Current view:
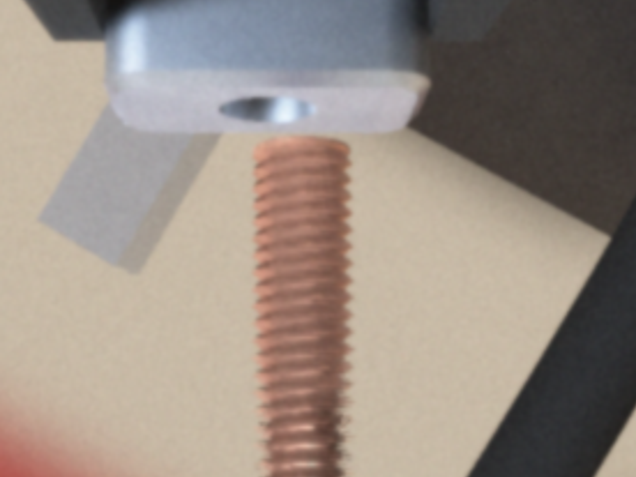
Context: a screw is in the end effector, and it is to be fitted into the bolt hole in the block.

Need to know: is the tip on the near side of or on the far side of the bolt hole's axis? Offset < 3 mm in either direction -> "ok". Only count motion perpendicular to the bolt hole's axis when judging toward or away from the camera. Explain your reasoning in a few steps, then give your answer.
Tip at (302,147), bolt hole at (267,109)
Gap along the axis ≈ 6.6 mm
Pushed straight in, it lands at (301,82)
Its miss has a component of 26.9 px to the near side
Scale that way ≈ 2.62 px/mm
Offset = 26.9 / 2.62 = 10.3 mm
So: Near side
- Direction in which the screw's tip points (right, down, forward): [0.00, -0.98, 0.20]
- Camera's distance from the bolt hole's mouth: 14.7 cm
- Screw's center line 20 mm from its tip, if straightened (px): (303,349)
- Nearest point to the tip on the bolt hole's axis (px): (267,169)
